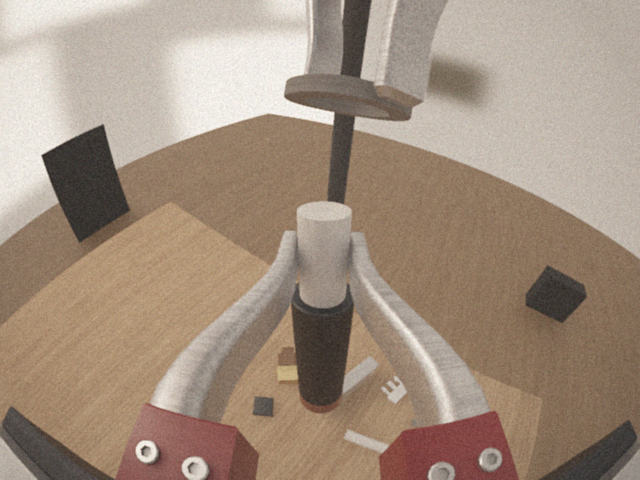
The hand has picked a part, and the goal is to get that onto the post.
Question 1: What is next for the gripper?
Swing the part's tail end 8.1 deg left and 5.5 deg to the near side, pivoting on its leading end. Shift the part 0.61 cm left and 0.38 cm to the near side. Then push it straight on.
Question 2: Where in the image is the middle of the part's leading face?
(347, 107)
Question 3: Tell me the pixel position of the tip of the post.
(324, 210)
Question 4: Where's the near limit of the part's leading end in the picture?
(351, 96)
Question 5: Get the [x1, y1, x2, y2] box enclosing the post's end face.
[296, 201, 351, 220]
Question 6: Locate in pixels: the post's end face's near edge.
(322, 220)
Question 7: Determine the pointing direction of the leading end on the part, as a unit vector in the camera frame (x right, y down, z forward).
[-0.16, 0.92, 0.35]
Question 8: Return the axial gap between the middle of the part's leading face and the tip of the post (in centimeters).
3.16 cm
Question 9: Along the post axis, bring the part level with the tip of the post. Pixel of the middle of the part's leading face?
(343, 206)
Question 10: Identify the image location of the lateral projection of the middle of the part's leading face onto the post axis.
(326, 106)
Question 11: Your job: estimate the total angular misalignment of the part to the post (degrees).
9.8 deg
